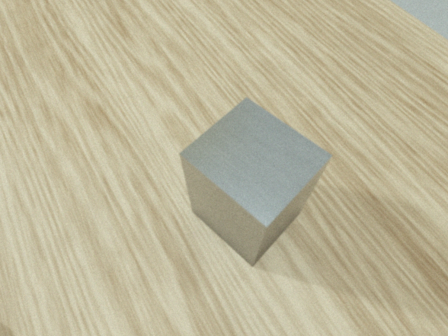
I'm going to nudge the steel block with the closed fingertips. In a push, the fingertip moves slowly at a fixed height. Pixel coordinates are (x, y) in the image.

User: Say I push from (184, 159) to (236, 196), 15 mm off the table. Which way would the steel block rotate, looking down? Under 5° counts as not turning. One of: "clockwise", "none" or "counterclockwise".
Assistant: none
